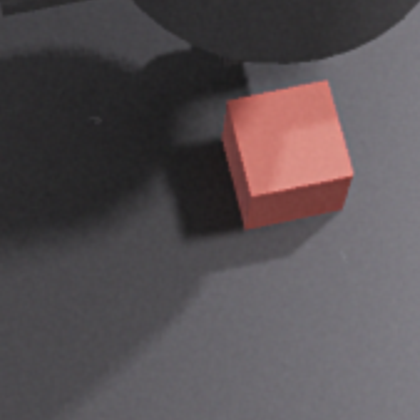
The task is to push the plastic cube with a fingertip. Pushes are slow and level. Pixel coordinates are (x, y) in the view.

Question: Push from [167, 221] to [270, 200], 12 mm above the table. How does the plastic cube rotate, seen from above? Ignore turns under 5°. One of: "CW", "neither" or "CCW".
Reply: CCW
